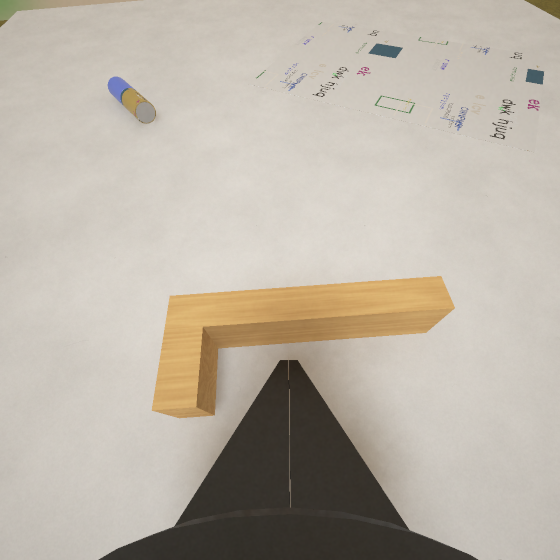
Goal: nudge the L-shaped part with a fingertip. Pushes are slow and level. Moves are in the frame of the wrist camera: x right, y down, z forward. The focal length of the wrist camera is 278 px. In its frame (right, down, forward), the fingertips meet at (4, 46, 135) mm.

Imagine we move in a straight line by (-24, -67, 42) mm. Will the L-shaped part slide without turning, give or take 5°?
No.

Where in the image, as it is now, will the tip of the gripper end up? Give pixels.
(248, 246)
